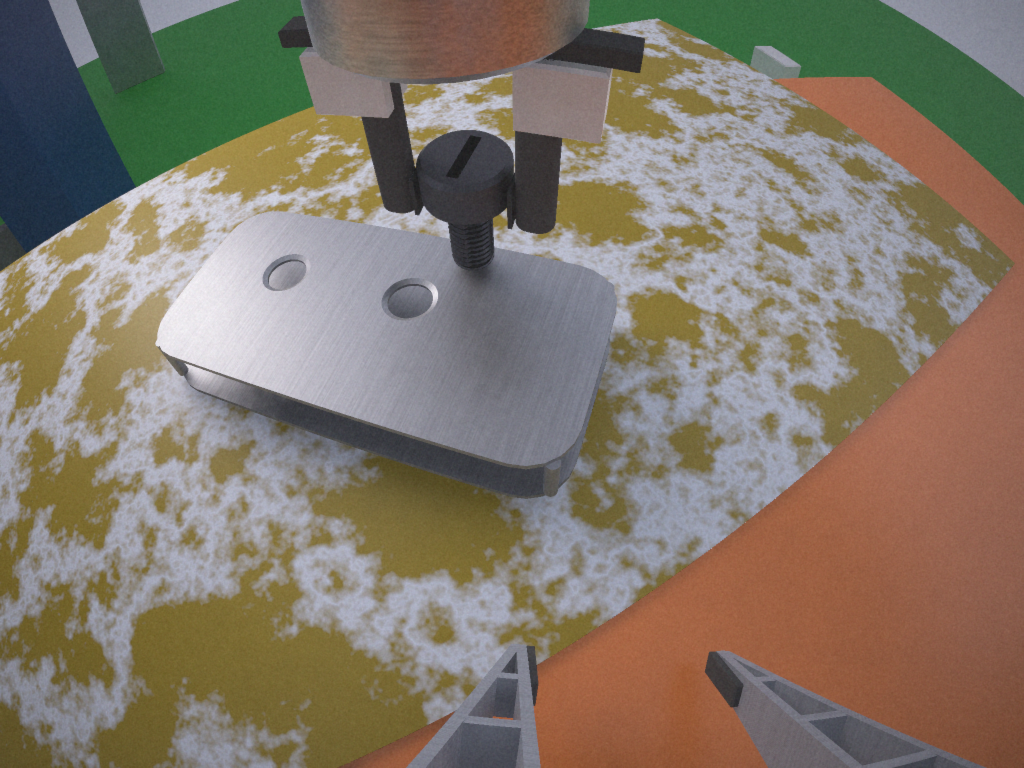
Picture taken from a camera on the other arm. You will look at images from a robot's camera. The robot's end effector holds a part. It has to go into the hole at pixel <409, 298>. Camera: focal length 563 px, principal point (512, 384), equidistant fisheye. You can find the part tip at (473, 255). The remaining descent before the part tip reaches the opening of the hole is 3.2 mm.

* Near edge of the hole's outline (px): (411, 315)
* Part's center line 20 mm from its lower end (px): (470, 219)
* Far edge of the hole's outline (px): (407, 282)
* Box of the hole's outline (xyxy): [386, 281, 432, 316]
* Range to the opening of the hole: 20.6 cm
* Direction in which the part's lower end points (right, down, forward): [0.01, 0.44, 0.90]
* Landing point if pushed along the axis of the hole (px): (474, 261)
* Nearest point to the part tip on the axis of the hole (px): (408, 292)

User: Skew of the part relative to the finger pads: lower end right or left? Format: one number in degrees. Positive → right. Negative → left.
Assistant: 0.0

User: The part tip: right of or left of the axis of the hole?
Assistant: Right

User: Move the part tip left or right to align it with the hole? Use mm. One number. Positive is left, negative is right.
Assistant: 26

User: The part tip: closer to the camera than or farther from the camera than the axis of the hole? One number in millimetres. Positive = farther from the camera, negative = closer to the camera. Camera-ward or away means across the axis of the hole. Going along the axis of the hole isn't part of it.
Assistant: 13

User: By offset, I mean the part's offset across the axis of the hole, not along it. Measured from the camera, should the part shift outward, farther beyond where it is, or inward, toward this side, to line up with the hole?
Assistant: Inward

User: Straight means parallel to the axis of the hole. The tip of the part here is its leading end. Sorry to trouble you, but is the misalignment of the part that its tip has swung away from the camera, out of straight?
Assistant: Yes

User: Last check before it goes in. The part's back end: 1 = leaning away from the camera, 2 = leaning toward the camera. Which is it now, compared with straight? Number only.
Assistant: 2
